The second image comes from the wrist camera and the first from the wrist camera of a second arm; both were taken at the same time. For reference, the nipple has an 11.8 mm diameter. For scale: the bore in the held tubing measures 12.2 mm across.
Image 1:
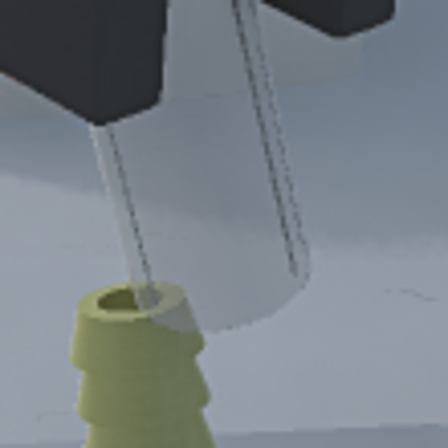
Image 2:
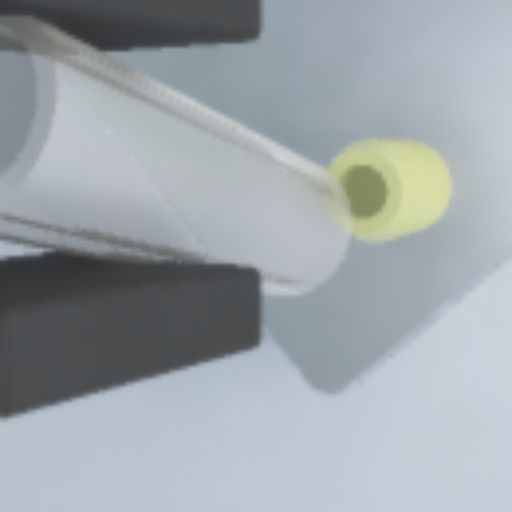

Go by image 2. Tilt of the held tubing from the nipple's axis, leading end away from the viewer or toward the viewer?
Toward
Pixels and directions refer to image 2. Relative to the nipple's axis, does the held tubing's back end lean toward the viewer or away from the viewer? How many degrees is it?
Away, 3°
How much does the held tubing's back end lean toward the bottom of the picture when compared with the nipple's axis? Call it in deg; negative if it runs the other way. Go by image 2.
-13
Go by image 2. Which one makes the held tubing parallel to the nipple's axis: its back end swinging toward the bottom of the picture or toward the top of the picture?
Down
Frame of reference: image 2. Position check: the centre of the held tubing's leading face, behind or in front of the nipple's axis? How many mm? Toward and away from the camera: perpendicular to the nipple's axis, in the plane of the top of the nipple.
Behind, 8 mm
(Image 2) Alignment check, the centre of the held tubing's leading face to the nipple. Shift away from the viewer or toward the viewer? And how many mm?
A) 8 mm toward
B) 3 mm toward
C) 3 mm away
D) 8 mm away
A
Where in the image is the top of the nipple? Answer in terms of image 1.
(131, 299)
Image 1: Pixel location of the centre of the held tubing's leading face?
(223, 282)
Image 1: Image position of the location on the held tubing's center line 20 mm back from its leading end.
(173, 75)
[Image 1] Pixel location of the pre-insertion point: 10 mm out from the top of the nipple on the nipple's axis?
(117, 188)
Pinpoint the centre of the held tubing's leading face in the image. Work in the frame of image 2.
(289, 227)
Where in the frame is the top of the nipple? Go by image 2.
(361, 191)
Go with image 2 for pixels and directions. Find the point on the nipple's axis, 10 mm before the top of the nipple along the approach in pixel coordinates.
(331, 195)
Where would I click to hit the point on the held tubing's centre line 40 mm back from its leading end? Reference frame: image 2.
(49, 142)
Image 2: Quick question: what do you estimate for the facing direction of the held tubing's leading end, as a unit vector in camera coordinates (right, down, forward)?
[0.32, 0.22, 0.92]
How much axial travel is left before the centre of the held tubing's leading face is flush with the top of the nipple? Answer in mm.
2 mm
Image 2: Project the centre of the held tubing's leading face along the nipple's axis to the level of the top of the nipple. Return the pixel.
(295, 226)
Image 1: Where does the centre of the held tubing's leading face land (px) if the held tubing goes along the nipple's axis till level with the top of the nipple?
(225, 302)
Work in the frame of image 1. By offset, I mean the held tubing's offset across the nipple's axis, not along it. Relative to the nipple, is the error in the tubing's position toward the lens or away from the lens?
Toward the lens
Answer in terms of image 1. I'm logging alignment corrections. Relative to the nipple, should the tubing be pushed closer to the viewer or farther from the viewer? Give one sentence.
It should be pushed farther from the viewer.
